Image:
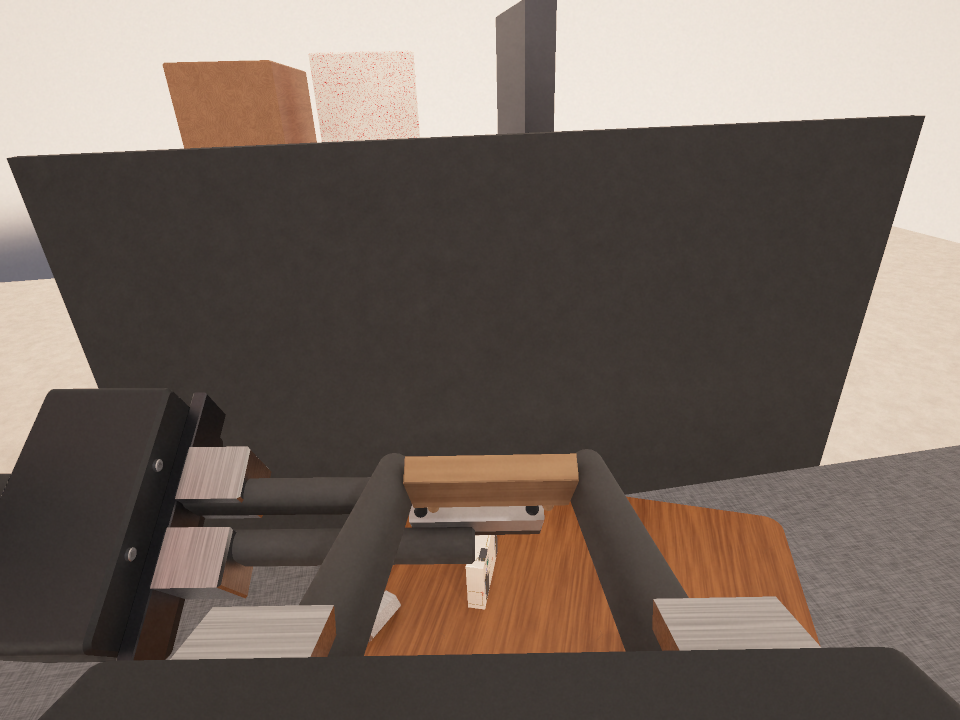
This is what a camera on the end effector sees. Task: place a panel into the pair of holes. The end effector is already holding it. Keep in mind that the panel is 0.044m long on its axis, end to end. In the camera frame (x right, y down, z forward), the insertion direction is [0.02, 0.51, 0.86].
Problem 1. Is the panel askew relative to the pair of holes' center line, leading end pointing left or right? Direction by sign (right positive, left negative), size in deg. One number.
-0.4
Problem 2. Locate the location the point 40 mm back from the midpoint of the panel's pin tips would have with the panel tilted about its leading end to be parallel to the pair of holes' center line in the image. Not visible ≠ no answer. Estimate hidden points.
(489, 472)
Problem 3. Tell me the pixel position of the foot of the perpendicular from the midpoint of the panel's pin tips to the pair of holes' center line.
(476, 505)
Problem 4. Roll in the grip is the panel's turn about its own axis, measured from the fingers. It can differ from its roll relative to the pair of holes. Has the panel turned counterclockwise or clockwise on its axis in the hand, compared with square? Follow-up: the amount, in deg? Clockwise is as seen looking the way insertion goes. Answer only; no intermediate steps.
0.0°
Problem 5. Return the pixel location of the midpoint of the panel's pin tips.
(490, 506)
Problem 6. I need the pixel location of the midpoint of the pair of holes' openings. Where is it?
(476, 509)
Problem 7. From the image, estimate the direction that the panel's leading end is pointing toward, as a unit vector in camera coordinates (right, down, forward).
[0.01, 0.51, 0.86]
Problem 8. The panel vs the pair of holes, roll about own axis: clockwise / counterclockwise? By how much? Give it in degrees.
0.0°
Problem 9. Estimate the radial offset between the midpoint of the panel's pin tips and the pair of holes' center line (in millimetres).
5.7 mm
